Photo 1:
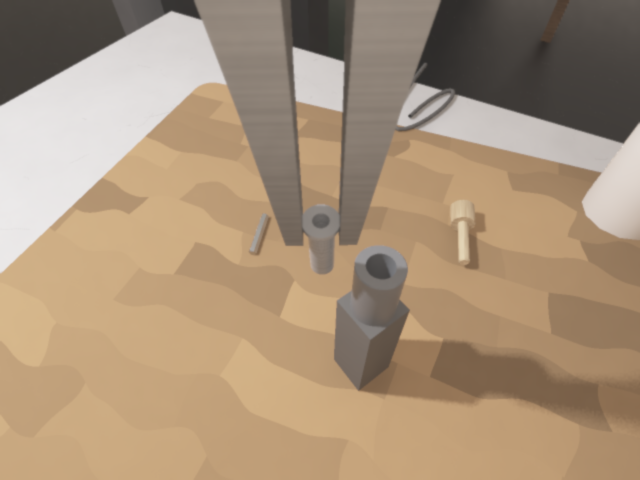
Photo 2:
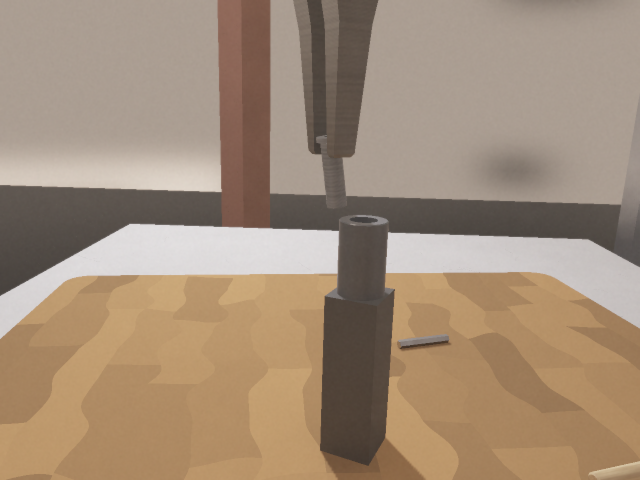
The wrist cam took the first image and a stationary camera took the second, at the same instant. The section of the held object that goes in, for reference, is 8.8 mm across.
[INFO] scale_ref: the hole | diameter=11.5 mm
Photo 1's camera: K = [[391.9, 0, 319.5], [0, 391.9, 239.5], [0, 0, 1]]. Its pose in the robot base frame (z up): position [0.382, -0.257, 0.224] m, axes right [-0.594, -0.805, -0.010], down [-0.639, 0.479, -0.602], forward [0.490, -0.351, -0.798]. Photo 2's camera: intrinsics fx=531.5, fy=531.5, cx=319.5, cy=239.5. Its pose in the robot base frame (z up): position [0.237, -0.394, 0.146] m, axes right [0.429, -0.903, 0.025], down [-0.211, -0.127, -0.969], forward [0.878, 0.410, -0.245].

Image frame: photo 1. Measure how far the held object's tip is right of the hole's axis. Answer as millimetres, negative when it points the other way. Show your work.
Tip at (322,263), hole at (381,266)
Gap along the axis ≈ 1.8 mm
Pushed straight in, it lands at (322,266)
Its miss has a component of 58.5 px left
Scale that way ≈ 2.71 px/mm
Offset = 58.5 / 2.71 = 21.6 mm
=> -21.6
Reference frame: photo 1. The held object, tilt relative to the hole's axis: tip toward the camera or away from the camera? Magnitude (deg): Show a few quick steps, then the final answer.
If it were straight, the held object would be seen about 34° from end-on
It's seen about 25° from end-on
Its rear end leans 34 - 25 = 9° toward the camera, so its tip points away from the camera
=> 9 deg away
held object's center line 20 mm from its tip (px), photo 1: (321,237)
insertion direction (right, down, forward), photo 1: [0.01, 0.60, 0.80]
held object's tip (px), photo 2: (337,206)
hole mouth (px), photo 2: (363,219)
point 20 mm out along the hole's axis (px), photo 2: (366,169)
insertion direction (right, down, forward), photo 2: [-0.03, 0.97, 0.25]
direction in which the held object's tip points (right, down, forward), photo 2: [0.11, 0.95, 0.30]
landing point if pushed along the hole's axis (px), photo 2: (336,210)
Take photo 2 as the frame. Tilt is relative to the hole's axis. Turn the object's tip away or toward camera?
toward
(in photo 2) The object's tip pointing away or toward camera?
away
